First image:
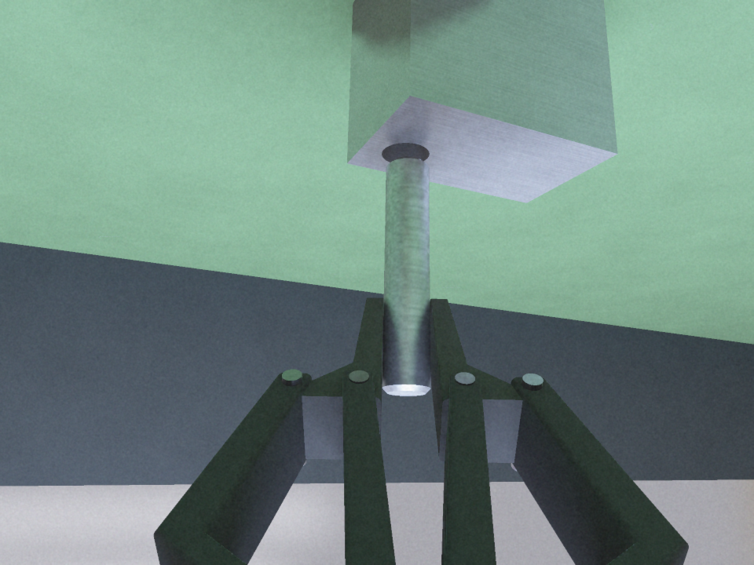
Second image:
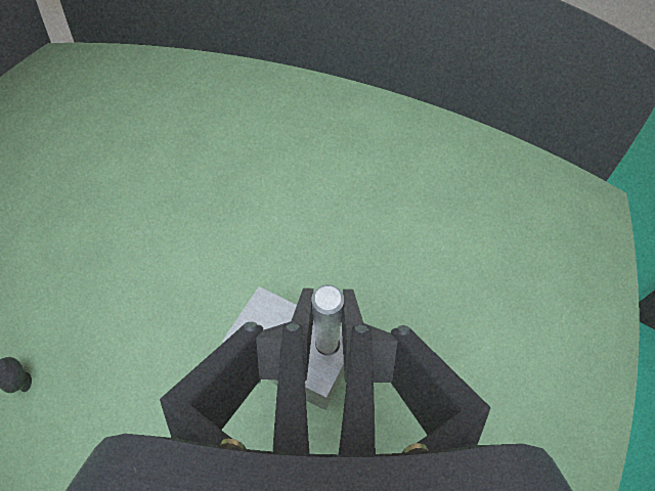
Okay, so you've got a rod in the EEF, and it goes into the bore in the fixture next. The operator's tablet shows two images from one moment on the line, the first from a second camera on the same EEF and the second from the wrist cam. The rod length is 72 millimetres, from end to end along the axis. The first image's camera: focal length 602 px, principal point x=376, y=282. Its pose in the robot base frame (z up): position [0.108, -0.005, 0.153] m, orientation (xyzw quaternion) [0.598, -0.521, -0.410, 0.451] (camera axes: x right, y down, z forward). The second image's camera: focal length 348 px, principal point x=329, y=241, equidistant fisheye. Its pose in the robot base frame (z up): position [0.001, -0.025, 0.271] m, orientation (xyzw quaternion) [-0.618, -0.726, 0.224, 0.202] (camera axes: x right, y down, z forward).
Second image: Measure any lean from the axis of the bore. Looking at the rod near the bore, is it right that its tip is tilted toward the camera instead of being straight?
No

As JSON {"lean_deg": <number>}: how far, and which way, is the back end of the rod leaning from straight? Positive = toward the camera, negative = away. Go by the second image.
{"lean_deg": 3}

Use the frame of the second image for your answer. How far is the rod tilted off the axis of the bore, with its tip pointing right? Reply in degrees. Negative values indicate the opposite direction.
0
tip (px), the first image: x=407, y=164
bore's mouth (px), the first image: x=405, y=154
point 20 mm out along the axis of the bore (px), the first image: x=404, y=212
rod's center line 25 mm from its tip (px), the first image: x=407, y=237
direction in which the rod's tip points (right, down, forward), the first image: [0.02, -0.95, 0.31]
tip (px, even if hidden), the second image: x=326, y=343
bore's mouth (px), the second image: x=327, y=343
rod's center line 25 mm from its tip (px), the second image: x=327, y=331
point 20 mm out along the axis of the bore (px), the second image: x=328, y=333
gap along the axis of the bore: 4.2 mm
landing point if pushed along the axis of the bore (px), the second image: x=326, y=345
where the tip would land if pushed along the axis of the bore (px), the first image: x=407, y=153

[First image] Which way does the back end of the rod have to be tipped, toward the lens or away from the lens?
Away from the lens

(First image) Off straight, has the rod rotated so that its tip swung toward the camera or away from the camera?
Away from the camera
